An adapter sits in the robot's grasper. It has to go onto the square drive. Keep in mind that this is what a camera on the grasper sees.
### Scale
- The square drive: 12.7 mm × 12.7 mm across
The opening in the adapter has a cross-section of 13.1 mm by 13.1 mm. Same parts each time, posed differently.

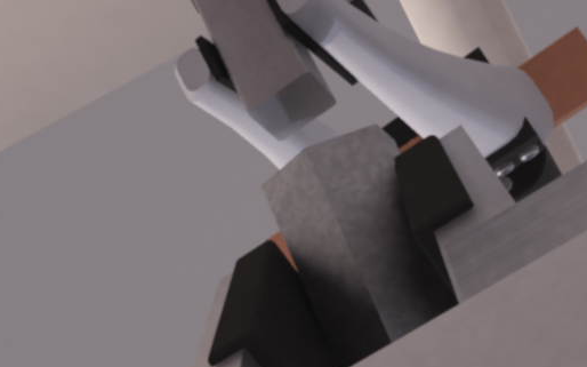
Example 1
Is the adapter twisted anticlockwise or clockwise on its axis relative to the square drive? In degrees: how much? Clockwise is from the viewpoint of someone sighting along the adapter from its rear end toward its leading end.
0°
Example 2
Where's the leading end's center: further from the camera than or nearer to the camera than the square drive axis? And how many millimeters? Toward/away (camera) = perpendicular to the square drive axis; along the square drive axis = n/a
Further, 5 mm
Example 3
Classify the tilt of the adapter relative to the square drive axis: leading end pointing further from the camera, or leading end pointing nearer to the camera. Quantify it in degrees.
Nearer, 14°
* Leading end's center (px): (328, 161)
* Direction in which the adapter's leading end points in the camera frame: [-0.39, -0.90, 0.18]

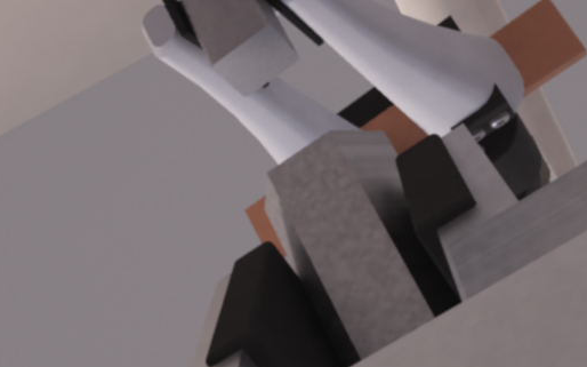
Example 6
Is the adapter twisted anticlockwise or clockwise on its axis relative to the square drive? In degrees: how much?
Anticlockwise, 30°
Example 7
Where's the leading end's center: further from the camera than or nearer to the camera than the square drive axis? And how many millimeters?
Further, 8 mm
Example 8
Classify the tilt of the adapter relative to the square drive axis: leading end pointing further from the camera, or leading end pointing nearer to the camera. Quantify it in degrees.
Nearer, 4°
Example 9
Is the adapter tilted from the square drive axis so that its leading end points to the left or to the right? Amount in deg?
Left, 1°
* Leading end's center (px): (322, 169)
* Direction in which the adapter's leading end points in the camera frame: [-0.42, -0.84, 0.34]

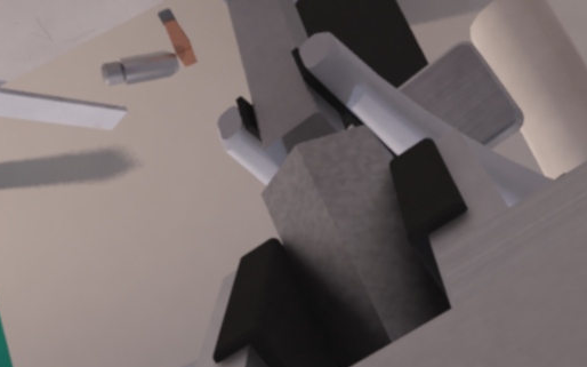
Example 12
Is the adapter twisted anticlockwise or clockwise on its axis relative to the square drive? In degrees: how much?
Clockwise, 3°
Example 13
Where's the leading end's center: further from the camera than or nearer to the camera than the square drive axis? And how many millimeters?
Further, 1 mm
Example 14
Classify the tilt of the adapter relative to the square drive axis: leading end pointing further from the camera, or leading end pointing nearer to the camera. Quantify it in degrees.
Nearer, 19°
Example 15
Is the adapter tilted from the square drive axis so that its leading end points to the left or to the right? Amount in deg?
Left, 6°
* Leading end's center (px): (326, 172)
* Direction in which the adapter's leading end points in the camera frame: [-0.37, -0.81, 0.45]

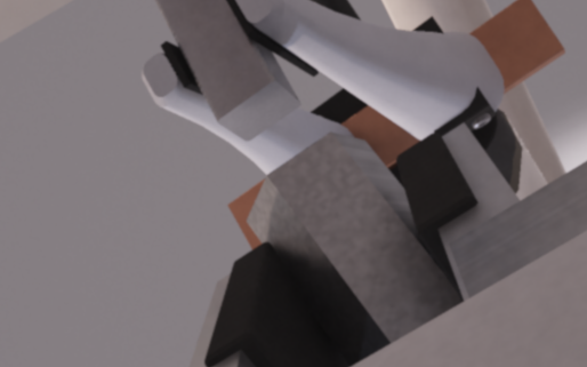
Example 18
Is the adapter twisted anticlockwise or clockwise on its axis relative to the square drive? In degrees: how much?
Anticlockwise, 12°
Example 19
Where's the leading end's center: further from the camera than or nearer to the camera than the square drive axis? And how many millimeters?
Further, 2 mm
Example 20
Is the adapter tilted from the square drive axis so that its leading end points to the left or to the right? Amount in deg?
Left, 8°
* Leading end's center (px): (305, 179)
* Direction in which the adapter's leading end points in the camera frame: [-0.56, -0.77, 0.30]

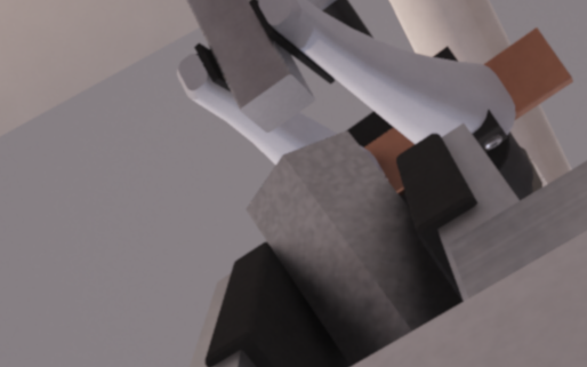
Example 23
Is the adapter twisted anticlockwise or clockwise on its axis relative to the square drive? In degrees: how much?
Clockwise, 6°
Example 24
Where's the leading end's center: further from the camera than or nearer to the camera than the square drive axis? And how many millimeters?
Nearer, 10 mm
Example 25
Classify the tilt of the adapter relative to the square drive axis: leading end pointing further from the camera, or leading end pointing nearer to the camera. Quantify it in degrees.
Further, 2°
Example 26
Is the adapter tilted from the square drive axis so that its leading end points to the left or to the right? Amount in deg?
Left, 8°
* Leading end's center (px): (307, 183)
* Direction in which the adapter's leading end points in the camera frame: [-0.51, -0.74, 0.43]

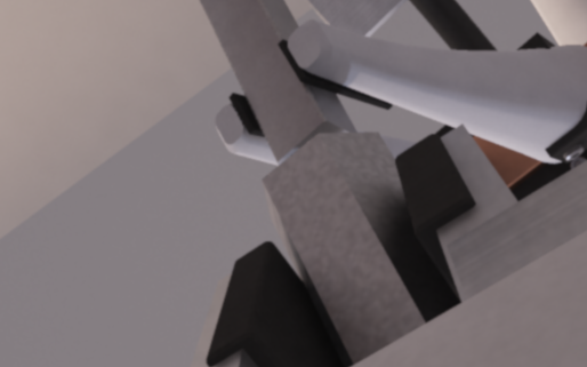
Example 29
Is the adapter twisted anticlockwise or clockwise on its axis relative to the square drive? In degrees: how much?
Clockwise, 35°
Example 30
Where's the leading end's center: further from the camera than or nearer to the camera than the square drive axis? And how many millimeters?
Nearer, 4 mm
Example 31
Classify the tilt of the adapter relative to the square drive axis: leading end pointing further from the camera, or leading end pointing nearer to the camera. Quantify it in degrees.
0°
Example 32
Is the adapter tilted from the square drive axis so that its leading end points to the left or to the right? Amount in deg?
Left, 2°
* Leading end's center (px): (322, 175)
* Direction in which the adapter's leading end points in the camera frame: [-0.40, -0.80, 0.45]

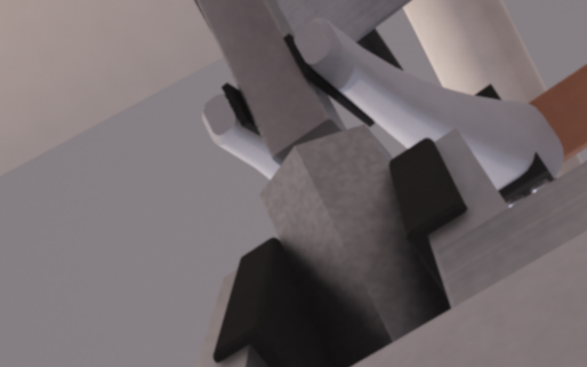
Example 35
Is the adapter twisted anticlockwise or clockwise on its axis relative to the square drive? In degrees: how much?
0°
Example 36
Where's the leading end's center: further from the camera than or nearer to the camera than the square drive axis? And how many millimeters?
0 mm
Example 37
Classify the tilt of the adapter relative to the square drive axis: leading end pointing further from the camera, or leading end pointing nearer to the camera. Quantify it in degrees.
0°
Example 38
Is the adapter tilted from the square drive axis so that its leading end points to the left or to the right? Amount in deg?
0°
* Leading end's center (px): (325, 172)
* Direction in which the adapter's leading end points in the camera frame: [-0.38, -0.81, 0.44]

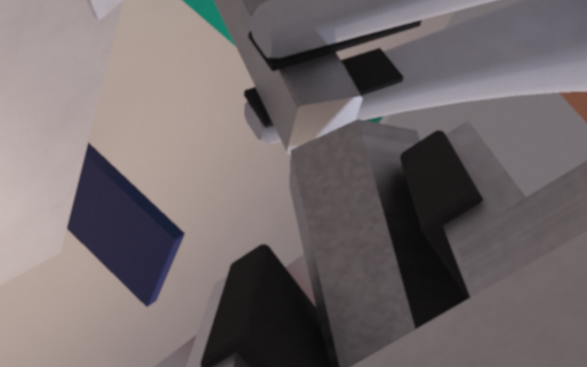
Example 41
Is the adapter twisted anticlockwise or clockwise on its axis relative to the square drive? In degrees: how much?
Clockwise, 19°
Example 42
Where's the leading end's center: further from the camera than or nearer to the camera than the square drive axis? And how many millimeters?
Further, 1 mm
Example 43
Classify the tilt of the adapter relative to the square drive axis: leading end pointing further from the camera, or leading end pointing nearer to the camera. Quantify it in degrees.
Nearer, 4°
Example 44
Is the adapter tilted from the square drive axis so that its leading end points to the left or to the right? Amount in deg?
Right, 12°
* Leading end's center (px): (350, 158)
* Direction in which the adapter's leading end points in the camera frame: [-0.20, -0.90, 0.38]
